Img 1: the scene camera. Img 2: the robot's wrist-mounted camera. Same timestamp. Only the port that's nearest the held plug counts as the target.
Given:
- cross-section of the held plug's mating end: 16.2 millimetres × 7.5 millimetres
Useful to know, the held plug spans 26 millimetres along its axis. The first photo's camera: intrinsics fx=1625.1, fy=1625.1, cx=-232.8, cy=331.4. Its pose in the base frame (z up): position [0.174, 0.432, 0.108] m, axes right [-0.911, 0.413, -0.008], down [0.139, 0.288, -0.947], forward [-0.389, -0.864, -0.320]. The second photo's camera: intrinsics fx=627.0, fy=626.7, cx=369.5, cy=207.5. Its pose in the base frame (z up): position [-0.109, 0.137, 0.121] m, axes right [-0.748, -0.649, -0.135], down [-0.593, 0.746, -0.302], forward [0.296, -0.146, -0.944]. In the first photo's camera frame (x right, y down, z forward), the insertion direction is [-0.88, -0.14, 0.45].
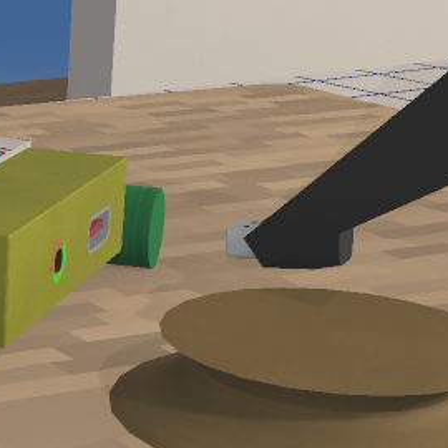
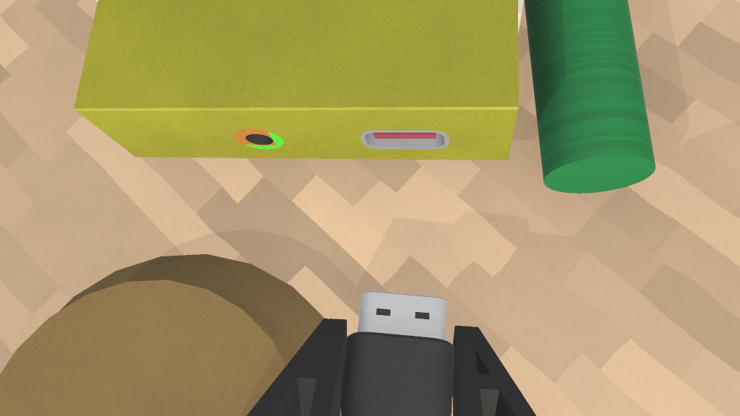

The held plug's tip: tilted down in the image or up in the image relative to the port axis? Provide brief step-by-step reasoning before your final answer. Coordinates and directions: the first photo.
Tip at (234, 239)
20 mm back along its center line: (318, 241)
If it were straight, that would be at (318, 249)
The difference has a component of 8.1 px up in the image
At about 4.19 px/mm, that's 8.1 / 4.19 = 1.9 mm
Its tail end leans asin(1.9 / 20) = 5° that way, so its tip points down in the image
So: down
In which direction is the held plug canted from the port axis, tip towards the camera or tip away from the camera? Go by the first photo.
away
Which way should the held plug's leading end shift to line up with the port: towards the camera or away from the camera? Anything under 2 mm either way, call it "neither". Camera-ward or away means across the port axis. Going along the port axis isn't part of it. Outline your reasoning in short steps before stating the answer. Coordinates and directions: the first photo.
The first photo: tip at (234, 239), port at (98, 229)
The second photo: tip at (404, 298), port at (404, 140)
Let g be the gap along the axis, d the offset away from the first photo's camera, and s the offset downward in the first photo
s ≈ -1.6 mm
In the first photo it looks 32.7 mm out along the axis: 0.96 g + 0.27 d = 32.7
In the second photo it looks 1.4 mm across the axis (right is positive): 0.99 d - 0.16 s = 1.4
Solving: g = 33.7 mm, d = 1.2 mm
So: neither
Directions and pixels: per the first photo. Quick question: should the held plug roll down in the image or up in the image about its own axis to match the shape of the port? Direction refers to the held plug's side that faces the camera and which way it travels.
down
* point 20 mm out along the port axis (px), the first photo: (177, 239)
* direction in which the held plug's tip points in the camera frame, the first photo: [-0.86, -0.05, 0.50]
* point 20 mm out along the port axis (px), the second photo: (400, 231)
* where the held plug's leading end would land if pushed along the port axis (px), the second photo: (411, 137)
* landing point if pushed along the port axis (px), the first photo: (101, 223)
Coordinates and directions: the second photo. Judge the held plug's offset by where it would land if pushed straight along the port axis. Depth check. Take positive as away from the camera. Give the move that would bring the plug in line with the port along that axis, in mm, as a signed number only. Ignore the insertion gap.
+1.4
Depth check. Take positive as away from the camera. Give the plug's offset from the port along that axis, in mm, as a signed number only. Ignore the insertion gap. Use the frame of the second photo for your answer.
-1.4
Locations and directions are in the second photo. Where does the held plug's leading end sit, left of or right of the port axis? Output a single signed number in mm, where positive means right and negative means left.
1.4
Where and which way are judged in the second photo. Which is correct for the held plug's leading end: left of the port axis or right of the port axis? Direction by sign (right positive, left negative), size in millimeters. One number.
1.4
